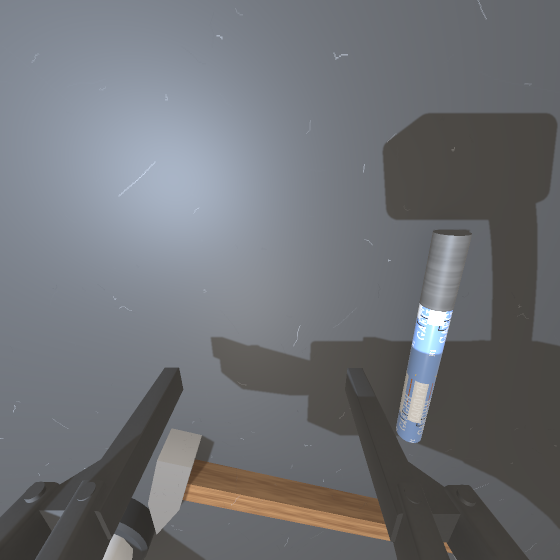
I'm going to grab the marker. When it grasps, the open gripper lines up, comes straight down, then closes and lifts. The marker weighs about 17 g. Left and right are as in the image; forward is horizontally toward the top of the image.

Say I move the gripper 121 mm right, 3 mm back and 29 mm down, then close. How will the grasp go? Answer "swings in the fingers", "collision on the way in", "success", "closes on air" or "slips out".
success
